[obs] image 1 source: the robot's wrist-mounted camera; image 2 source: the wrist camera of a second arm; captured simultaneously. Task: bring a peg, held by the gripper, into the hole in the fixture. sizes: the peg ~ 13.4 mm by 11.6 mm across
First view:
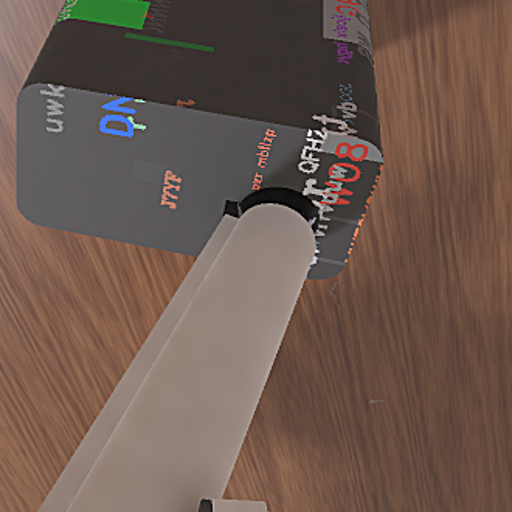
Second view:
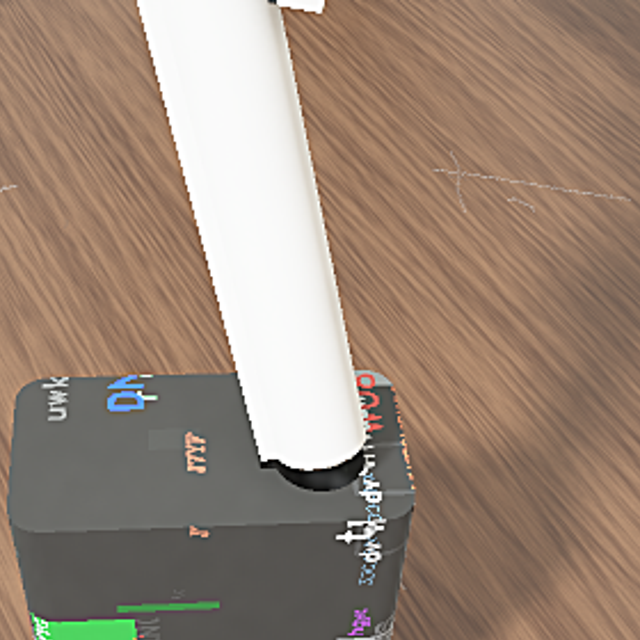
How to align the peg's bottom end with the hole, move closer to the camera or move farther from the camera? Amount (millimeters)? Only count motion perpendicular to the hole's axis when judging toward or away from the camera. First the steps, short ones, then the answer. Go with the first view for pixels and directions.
The first view: tip at (275, 239), hole at (277, 218)
The second view: tip at (321, 445), hole at (319, 457)
Let g be the gap along the axis, d the offset away from the first view's camera, and s the offset to the right in the first view
s ≈ -0.2 mm
In the first view it looks 3.0 mm out along the axis: 0.67 g + 0.74 d = 3.0
In the second view it looks 1.5 mm out along the axis: 0.7 g - 0.68 d + 0.22 s = 1.5
Solving: g = 3.3 mm, d = 1.1 mm
=> 1.1 mm closer
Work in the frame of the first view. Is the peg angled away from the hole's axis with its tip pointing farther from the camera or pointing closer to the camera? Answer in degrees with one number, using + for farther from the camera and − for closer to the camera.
15
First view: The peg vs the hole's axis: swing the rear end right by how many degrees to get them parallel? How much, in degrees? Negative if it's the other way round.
11
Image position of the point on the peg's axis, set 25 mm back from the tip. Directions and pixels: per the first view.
(228, 335)
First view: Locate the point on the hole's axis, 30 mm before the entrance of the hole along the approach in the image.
(268, 391)
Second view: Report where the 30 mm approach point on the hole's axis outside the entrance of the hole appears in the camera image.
(335, 263)
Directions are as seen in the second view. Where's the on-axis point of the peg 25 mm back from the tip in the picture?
(279, 261)
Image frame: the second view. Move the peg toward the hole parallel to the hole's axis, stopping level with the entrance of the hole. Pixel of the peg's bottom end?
(320, 463)
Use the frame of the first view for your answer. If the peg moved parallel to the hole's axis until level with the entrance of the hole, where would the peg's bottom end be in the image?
(275, 223)
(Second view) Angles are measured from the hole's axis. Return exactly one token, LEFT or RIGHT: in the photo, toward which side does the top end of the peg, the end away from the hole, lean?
LEFT
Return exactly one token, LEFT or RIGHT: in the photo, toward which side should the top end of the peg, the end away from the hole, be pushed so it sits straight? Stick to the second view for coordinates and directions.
RIGHT
